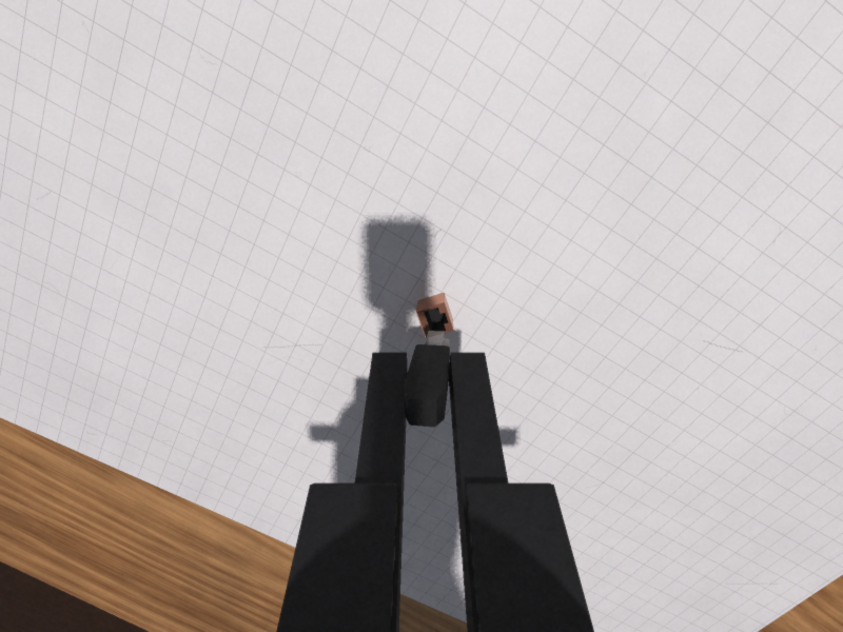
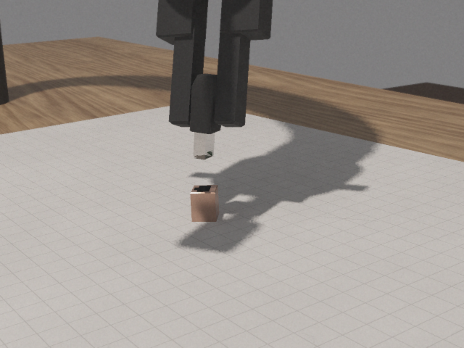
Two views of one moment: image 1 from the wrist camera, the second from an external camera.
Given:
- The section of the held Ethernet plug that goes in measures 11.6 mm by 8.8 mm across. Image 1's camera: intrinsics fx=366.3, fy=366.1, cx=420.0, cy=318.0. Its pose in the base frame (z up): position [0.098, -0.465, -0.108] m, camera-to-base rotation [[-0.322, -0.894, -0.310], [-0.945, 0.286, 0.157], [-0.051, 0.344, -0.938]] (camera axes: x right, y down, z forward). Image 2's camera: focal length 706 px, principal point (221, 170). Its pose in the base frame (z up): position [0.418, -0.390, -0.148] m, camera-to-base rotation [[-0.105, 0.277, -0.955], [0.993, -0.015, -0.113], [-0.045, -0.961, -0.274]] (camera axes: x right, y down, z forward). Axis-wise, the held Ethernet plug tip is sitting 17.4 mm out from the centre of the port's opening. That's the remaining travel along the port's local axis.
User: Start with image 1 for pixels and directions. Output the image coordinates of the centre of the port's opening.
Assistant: (434, 321)
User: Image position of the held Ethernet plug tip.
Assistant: (436, 343)
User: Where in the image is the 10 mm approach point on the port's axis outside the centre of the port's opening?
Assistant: (434, 329)
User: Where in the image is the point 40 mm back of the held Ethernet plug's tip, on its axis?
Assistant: (424, 400)
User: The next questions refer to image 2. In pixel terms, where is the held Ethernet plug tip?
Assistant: (203, 157)
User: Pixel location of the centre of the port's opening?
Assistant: (204, 188)
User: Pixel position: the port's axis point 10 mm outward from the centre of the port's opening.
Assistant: (203, 171)
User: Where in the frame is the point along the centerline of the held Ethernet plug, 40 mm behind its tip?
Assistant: (207, 86)
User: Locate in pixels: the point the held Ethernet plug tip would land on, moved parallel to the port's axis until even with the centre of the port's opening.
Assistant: (205, 186)
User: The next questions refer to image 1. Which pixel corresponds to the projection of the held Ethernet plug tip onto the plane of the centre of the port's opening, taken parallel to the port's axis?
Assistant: (436, 328)
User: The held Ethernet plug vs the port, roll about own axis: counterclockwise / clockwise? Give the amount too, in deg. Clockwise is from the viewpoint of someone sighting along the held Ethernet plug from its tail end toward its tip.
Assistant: Clockwise, 19°
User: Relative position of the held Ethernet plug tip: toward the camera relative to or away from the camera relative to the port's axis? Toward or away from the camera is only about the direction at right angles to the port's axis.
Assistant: Away
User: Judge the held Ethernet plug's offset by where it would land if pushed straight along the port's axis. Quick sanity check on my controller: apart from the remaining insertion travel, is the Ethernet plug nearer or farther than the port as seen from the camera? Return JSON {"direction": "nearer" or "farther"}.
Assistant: {"direction": "farther"}
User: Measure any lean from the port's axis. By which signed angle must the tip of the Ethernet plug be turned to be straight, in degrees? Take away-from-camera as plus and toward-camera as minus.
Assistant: +4°
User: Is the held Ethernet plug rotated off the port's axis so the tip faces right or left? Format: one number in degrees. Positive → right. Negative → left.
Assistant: +5
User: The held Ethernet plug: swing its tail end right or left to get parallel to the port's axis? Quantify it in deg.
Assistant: Right, 5°
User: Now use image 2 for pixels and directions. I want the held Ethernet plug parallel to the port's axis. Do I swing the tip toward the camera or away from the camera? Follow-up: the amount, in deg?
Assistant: Away, 1°
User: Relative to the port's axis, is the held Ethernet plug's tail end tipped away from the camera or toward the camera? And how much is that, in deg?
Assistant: Away, 1°
